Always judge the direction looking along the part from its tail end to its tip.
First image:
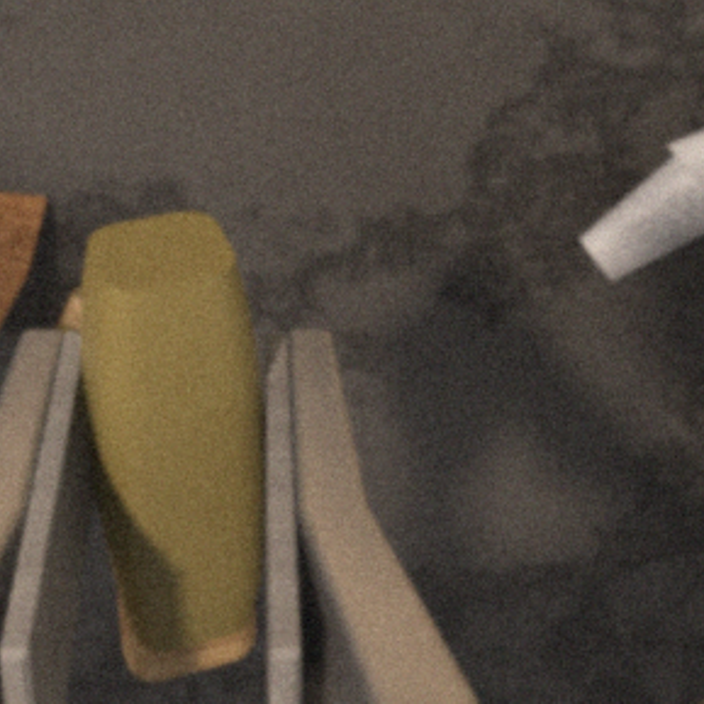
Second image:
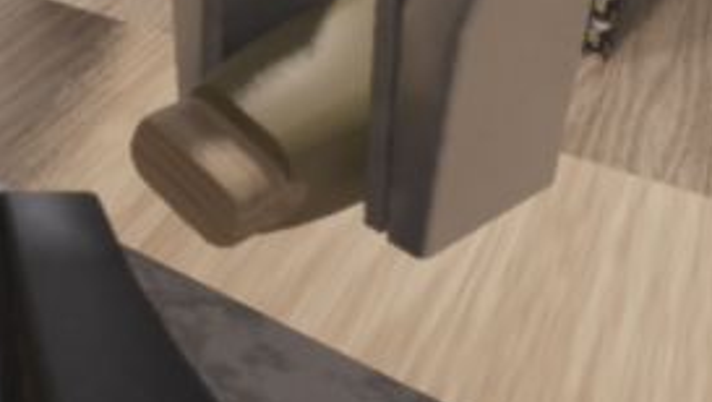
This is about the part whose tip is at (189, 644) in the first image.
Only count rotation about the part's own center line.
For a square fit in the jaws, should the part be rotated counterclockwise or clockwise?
clockwise
